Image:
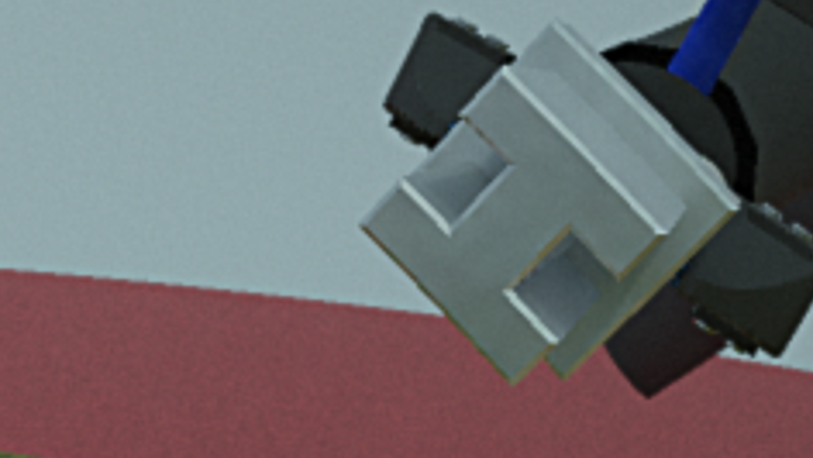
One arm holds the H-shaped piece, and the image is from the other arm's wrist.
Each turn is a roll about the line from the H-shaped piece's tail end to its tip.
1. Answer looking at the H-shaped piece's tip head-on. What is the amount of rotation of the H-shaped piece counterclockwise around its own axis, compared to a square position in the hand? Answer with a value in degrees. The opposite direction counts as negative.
-15
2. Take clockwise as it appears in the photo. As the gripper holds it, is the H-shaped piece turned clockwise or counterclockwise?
Clockwise
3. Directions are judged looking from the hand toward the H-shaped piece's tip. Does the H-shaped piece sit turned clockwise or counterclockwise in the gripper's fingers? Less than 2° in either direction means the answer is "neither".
Counterclockwise
